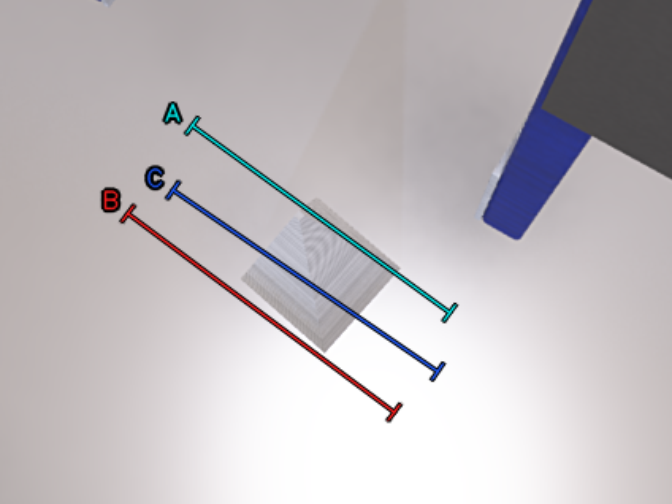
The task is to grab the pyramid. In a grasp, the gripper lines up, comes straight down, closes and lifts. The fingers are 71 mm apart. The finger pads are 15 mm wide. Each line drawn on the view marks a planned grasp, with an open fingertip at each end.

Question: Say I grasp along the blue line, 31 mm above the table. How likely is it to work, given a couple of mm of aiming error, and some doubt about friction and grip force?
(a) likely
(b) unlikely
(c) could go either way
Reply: a
